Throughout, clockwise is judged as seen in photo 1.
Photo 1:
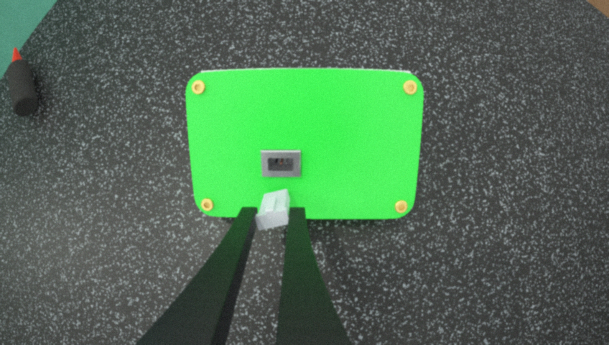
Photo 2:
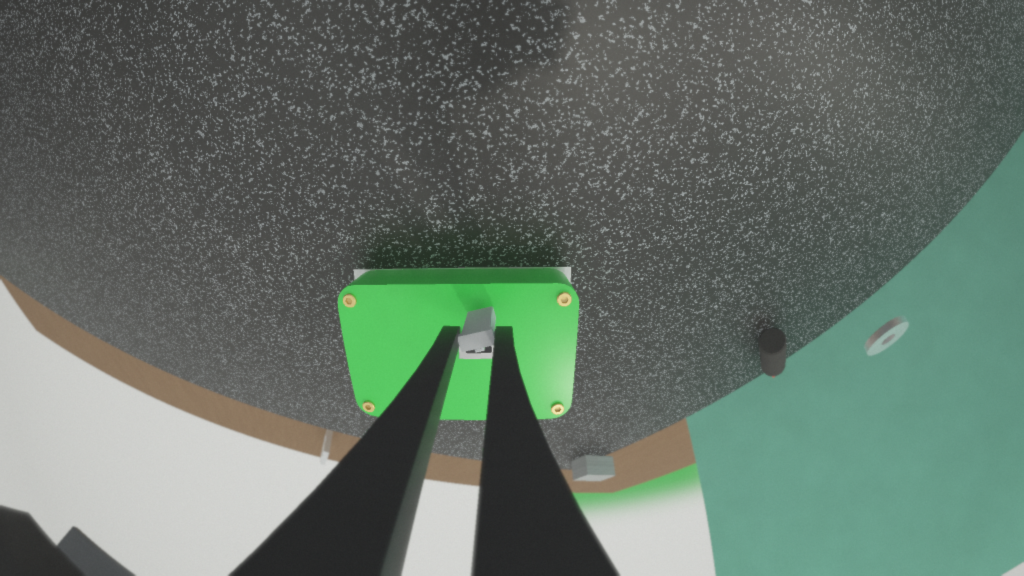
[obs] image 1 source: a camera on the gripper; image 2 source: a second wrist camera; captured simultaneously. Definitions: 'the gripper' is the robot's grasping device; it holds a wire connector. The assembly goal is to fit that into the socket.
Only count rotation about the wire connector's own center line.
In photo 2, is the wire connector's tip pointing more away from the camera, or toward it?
Away
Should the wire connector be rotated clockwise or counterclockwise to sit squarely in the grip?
Clockwise
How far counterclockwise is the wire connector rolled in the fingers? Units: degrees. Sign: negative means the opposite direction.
14
